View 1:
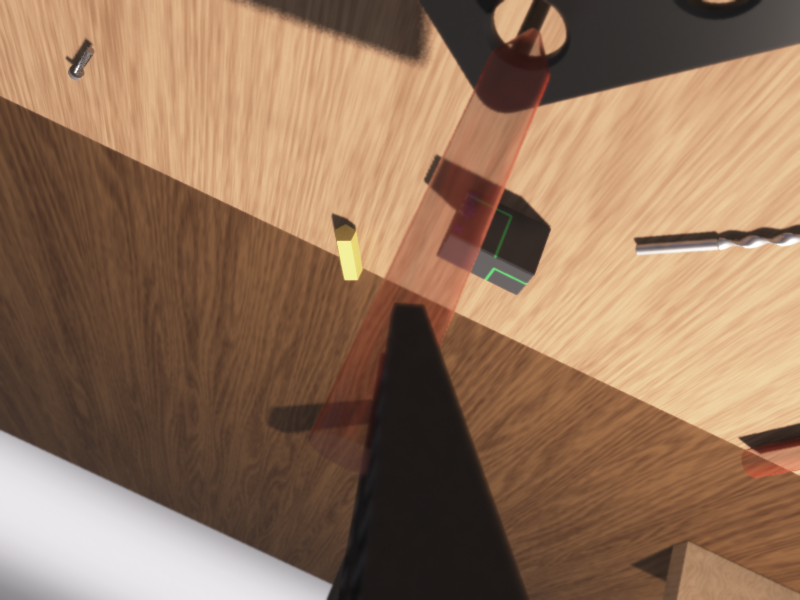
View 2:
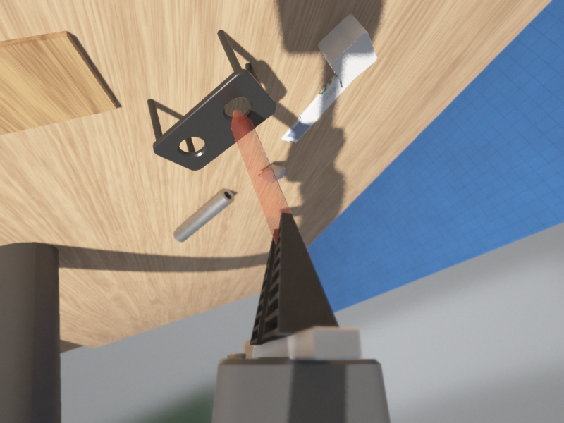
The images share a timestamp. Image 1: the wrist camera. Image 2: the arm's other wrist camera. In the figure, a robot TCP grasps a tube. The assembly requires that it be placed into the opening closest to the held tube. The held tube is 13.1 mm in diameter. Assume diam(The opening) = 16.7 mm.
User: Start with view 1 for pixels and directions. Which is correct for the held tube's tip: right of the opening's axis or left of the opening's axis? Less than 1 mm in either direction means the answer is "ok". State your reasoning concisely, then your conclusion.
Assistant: Tip at [533, 35], opening at [526, 33]
Gap along the axis ≈ 0.2 mm
Pushed straight in, it lands at [534, 34]
Its miss has a component of 7.4 px right
Scale that way ≈ 4.65 px/mm
Offset = 7.4 / 4.65 = 1.6 mm
Answer: Right
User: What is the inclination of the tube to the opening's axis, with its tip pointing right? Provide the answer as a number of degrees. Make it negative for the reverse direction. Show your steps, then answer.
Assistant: Tip at [533, 35]
50 mm back along its center line: [459, 204]
If it were straight, that would be at [458, 204]
The difference has a component of 0.9 px right
At about 5.47 px/mm, that's 0.9 / 5.47 = 0.2 mm
Its rear end leans asin(0.2 / 50) = 0° that way
Answer: 0
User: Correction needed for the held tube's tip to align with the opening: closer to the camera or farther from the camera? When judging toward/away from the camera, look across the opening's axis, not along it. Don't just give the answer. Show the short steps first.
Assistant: View 1: tip at [533, 35], opening at [526, 33]
View 2: tip at [236, 111], opening at [238, 110]
Let g be the gap along the axis, d the offset away from view 1's camera, and s the offset to the right in view 1
s ≈ 1.6 mm
In view 1 it looks -0.4 mm out along the axis: 0.63 g + 0.77 d - 0.01 s = -0.4
In view 2 it looks 0.0 mm out along the axis: 0.69 g - 0.65 d - 0.32 s = 0.0
Solving: g = 0.2 mm, d = -0.6 mm
Answer: Farther
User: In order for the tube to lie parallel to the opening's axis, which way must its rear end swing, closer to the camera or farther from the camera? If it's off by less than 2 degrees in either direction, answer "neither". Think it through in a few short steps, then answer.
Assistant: If it were straight, the tube would be seen about 39° from end-on
It's seen about 39° from end-on
Its rear end leans 39 - 39 = 0°
Answer: neither
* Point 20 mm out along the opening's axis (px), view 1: [498, 94]
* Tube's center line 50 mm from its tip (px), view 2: [262, 176]
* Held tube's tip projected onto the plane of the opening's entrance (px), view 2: [236, 111]
